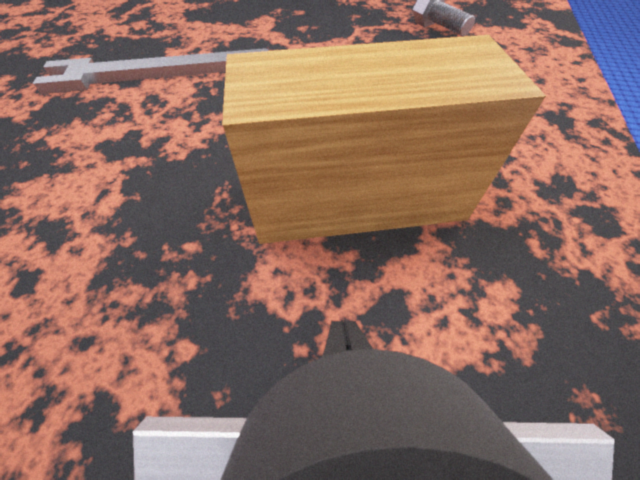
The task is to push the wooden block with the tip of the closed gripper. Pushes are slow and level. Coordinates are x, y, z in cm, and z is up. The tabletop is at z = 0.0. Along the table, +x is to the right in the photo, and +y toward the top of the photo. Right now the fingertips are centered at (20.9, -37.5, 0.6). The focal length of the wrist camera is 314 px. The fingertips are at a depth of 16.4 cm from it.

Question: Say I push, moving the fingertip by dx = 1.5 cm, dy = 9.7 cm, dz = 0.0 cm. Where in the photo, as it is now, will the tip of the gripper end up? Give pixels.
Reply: (359, 191)

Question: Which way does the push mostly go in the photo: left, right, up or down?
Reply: up

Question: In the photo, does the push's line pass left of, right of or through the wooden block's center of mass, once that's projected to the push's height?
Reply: Through it

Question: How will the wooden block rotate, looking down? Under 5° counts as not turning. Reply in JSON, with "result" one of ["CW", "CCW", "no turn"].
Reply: {"result": "no turn"}

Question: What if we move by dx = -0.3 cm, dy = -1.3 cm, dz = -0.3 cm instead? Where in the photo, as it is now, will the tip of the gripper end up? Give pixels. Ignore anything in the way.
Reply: (337, 355)
